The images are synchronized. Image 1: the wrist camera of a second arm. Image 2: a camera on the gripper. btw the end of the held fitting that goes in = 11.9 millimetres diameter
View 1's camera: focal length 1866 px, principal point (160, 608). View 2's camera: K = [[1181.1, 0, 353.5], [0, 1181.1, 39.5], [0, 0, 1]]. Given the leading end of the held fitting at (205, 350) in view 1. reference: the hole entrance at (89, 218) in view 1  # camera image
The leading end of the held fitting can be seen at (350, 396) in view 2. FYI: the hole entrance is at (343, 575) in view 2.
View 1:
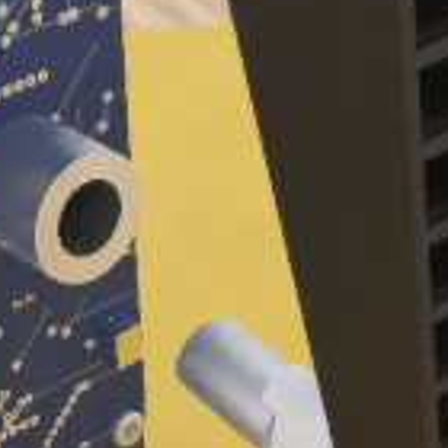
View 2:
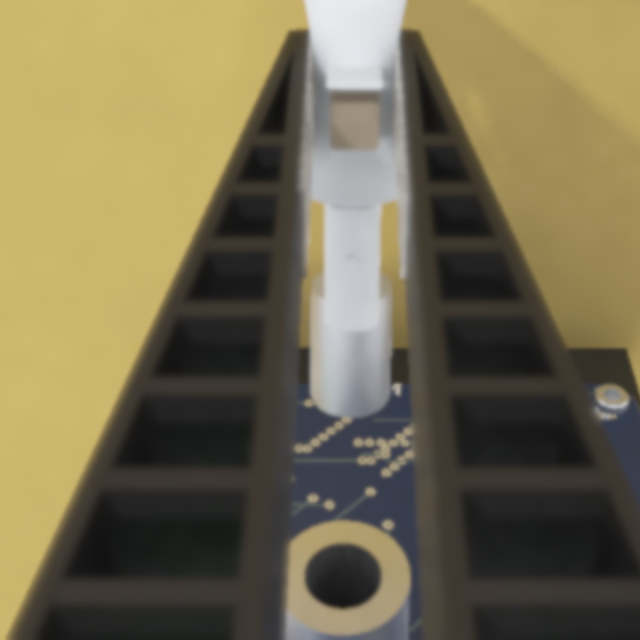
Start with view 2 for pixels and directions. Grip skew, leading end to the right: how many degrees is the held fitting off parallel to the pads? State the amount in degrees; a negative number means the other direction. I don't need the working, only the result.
-1

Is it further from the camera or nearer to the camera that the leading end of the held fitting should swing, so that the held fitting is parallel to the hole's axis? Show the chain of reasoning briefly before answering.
If it were straight, the held fitting would be seen about 47° from end-on
It's seen about 57° from end-on
Its back end leans 57 - 47 = 10° further from the camera, so its leading end points nearer to the camera
Answer: further

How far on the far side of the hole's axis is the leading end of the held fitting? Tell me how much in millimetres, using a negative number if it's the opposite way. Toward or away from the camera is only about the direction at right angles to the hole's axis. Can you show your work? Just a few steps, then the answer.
View 2: leading end at (350, 396), hole at (343, 575)
View 1: leading end at (205, 350), hole at (89, 218)
Let g be the gap along the axis, d the offset away from view 2's camera, and s the offset to the right in view 2
s ≈ 1.1 mm
In view 2 it looks 24.8 mm out along the axis: 0.63 g + 0.77 d = 24.8
In view 1 it looks 8.3 mm across the axis (down is positive): 0.73 d + 0.69 s = 8.3
Solving: g = 26.7 mm, d = 10.3 mm
Answer: 10.3

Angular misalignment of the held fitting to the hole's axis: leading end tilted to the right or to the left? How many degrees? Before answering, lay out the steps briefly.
Leading end at (350, 396)
50 mm back along its center line: (354, 83)
If it were straight, that would be at (351, 110)
The difference has a component of 3.6 px to the right
At about 7.29 px/mm, that's 3.6 / 7.29 = 0.5 mm
Its back end leans asin(0.5 / 50) = 1° that way, so its leading end points to the left
Answer: left, 1 degree
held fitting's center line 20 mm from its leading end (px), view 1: (299, 429)
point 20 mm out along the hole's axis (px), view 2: (342, 480)
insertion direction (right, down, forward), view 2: [0.00, 0.90, 0.44]
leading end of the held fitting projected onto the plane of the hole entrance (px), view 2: (350, 520)
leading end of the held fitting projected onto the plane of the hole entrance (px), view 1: (89, 281)
